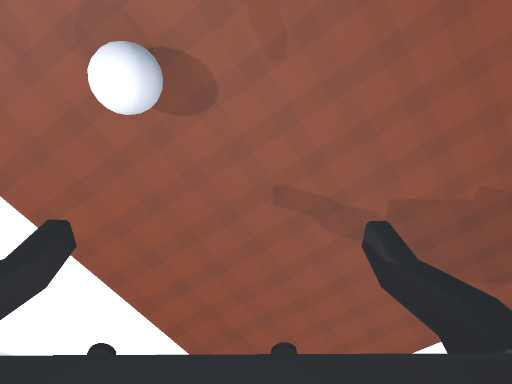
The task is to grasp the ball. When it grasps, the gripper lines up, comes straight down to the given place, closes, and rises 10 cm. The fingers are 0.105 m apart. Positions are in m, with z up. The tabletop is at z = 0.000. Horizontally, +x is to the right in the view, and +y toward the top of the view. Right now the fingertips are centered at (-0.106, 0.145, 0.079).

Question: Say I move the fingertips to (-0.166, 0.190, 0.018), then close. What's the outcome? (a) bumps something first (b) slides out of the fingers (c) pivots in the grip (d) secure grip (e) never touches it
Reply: d

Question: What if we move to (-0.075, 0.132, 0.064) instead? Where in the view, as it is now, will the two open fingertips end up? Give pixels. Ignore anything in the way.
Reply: (173, 238) and (421, 239)

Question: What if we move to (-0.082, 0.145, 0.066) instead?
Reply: (150, 214) and (414, 215)
